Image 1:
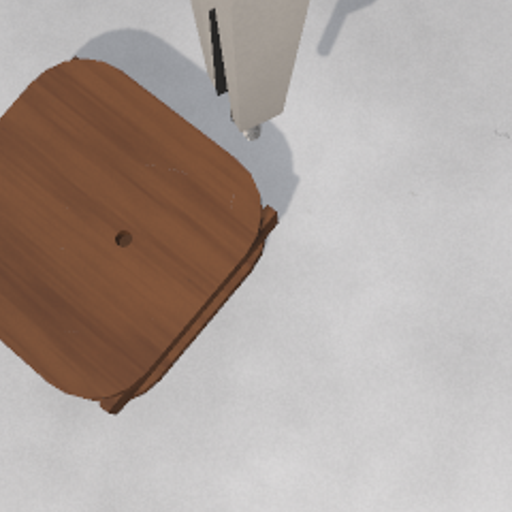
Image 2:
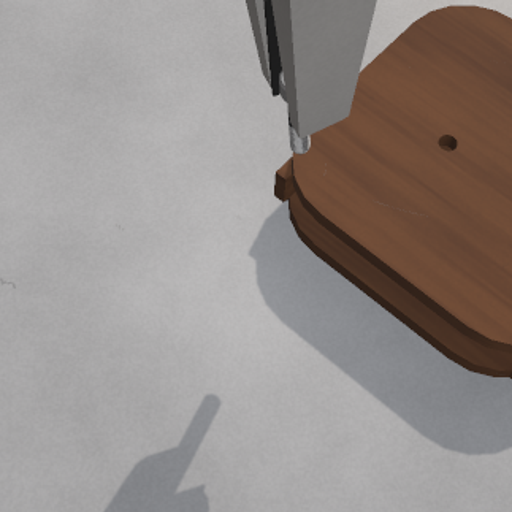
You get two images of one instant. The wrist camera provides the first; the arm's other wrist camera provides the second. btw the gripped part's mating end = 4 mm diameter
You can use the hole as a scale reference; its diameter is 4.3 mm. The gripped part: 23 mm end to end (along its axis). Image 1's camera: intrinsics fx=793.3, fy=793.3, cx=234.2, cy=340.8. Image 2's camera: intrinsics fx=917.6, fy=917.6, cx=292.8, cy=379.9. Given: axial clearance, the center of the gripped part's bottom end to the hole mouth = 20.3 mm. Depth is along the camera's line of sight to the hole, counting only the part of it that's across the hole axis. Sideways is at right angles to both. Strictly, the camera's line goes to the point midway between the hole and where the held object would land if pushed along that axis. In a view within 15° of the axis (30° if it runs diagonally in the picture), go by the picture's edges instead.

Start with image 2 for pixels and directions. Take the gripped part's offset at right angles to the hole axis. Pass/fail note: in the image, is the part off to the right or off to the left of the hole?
Off to the left
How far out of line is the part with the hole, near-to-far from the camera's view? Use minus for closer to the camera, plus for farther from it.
-24.6 mm
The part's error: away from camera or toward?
Toward the camera.
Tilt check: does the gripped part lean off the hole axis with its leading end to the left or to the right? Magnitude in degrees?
Unclear from this view: probably between 17° left and 15° right. I'd look again from closer, or from another side.
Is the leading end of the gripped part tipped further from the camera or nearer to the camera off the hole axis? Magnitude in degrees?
Can't tell exactly from this view: probably between 12° nearer and 20° further. I'd look again from closer, or from another side.
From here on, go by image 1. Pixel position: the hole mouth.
[123, 238]
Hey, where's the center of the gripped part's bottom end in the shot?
[252, 132]
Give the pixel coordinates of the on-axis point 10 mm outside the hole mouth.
[112, 227]
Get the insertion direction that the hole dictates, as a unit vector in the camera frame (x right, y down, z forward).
[0.12, 0.15, 0.98]
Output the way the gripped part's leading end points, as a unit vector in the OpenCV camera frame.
[0.03, 0.26, 0.96]
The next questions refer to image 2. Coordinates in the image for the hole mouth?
[448, 142]
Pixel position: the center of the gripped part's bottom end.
[300, 145]
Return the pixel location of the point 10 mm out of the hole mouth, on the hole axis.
[458, 114]
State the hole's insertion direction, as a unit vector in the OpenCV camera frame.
[-0.06, 0.37, 0.93]
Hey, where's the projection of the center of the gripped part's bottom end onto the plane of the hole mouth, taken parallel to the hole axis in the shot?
[293, 203]
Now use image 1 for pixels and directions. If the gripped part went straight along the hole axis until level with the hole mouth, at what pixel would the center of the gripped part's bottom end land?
[260, 166]
